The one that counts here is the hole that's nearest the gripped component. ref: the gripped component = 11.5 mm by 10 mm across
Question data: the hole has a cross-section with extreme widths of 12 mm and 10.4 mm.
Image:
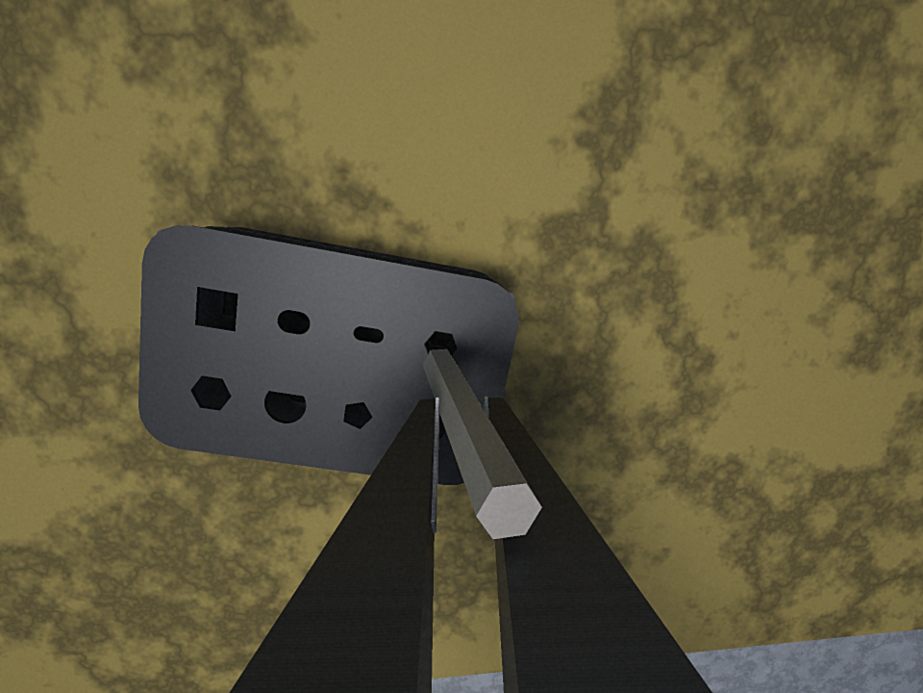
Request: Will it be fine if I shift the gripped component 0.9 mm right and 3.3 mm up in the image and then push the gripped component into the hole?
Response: Not yet. Swing the gripped component's tail end 7° left, pivoting on its tip. Turn it 12° clockwise, as seen from its tail end. Then make that move, and guide it straight in.
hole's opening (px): (441, 346)
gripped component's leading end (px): (439, 363)
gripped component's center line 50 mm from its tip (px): (467, 423)
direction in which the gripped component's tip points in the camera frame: [-0.18, -0.26, 0.95]
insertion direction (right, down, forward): [-0.06, -0.24, 0.97]
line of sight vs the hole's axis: 14°
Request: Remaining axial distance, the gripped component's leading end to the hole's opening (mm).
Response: Hard to tell from nearly end-on: roughly 0 to 14 mm. A look from the side would help.
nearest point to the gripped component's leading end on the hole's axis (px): (441, 354)
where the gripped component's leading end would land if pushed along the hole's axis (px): (438, 355)
